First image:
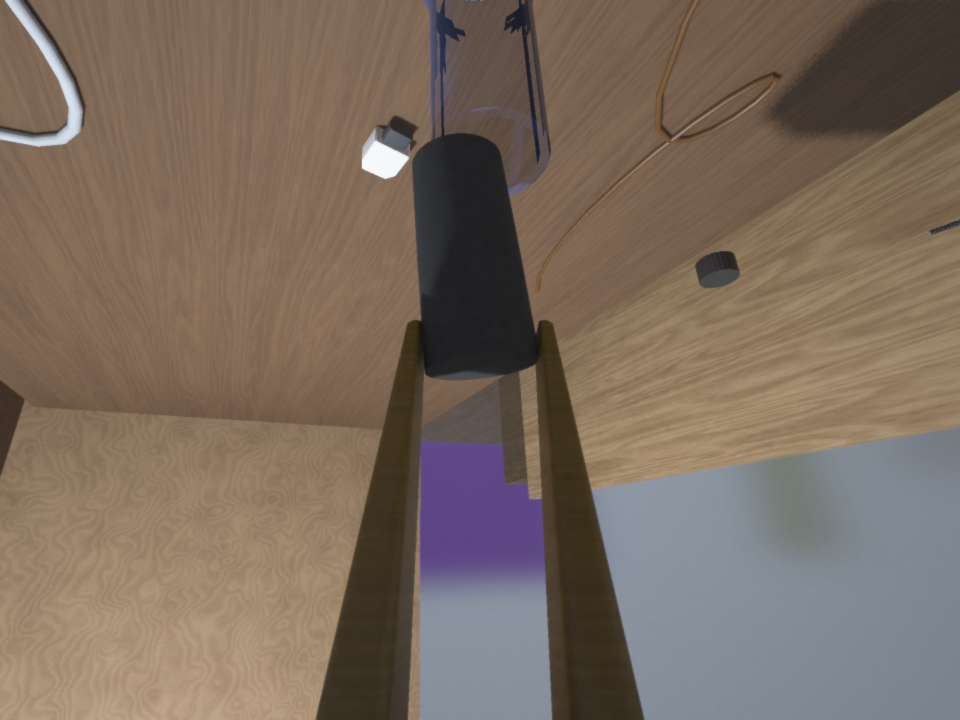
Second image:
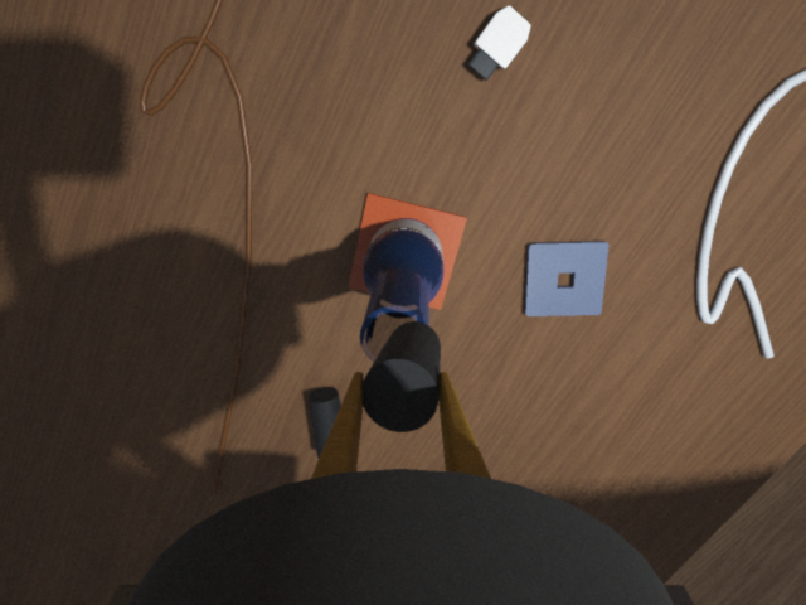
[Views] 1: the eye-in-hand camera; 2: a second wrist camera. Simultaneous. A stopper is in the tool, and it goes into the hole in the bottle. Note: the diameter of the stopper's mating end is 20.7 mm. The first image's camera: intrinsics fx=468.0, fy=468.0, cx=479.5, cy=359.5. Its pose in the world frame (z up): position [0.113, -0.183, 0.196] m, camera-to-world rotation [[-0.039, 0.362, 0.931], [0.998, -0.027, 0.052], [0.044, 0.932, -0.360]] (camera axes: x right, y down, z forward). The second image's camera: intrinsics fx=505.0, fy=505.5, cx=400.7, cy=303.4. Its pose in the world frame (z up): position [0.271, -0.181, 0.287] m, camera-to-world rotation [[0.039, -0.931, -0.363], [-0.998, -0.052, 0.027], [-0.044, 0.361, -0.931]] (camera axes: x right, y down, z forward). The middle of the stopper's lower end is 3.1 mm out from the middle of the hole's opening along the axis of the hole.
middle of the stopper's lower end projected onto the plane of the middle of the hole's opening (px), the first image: (456, 153)

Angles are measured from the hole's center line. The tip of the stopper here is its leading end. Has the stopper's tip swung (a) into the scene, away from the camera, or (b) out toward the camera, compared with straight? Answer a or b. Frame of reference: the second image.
a

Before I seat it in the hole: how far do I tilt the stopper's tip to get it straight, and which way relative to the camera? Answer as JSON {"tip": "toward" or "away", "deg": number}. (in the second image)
{"tip": "toward", "deg": 7}

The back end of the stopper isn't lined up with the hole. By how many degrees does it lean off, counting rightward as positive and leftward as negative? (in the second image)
-5°

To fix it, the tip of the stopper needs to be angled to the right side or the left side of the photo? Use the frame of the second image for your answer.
It needs to be angled to the left side.
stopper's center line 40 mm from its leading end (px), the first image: (480, 346)
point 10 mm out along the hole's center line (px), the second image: (393, 350)
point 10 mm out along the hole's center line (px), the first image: (493, 195)

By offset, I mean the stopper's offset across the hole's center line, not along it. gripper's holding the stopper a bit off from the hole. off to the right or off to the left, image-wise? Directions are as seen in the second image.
to the right

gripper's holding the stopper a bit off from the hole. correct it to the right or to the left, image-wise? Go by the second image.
to the left
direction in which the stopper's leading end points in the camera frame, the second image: [0.12, -0.23, 0.96]
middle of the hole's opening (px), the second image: (394, 338)
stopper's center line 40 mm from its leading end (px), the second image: (401, 390)
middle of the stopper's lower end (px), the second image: (414, 346)
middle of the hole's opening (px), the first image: (490, 158)
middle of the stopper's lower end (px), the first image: (457, 165)
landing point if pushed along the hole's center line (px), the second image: (414, 342)

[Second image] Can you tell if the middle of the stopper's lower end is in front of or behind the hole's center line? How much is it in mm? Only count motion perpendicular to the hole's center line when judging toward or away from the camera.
behind, 1.0 mm
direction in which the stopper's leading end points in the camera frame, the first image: [-0.12, -0.97, 0.23]
